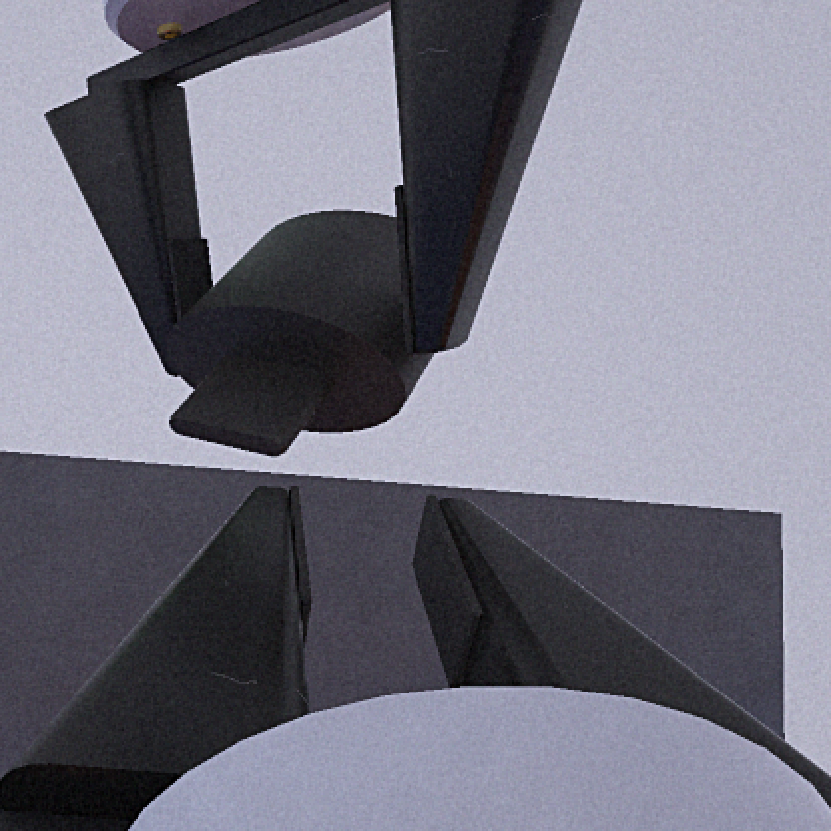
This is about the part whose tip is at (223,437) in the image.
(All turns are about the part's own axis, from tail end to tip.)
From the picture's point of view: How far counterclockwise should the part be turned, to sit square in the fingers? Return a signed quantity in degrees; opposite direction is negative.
+16

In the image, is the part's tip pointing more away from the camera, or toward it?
toward
